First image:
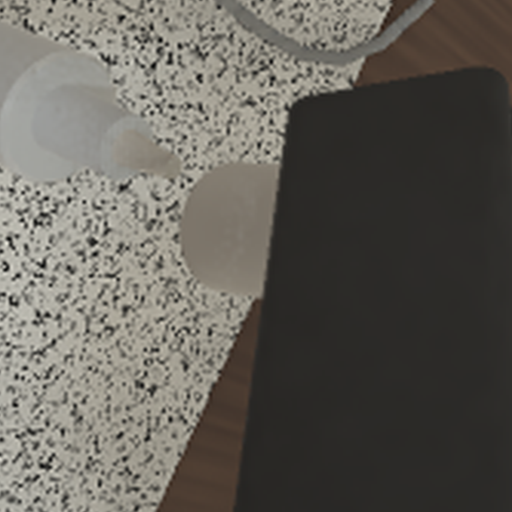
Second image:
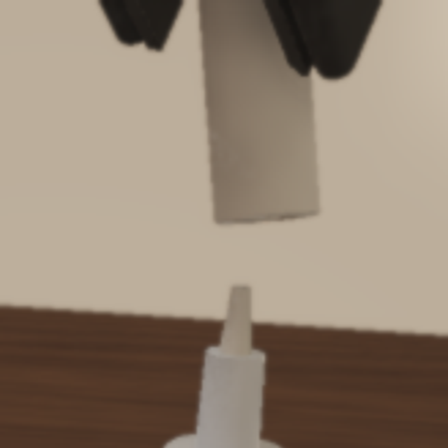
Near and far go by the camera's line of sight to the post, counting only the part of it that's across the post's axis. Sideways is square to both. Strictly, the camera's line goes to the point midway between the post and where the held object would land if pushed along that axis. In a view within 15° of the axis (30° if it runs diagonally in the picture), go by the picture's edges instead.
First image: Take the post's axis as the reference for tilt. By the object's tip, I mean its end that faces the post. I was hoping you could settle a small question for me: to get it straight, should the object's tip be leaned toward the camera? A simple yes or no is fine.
Yes
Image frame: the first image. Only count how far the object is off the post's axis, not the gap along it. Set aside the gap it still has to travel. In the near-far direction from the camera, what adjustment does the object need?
Move it nearer the camera.
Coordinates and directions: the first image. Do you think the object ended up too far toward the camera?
No
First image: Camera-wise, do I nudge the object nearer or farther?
nearer
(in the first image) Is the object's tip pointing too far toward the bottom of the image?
Yes
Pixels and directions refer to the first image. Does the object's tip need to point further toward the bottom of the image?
No
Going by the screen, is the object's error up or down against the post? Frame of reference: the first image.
The error is down on the screen.
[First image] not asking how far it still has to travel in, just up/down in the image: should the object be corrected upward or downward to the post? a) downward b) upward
b
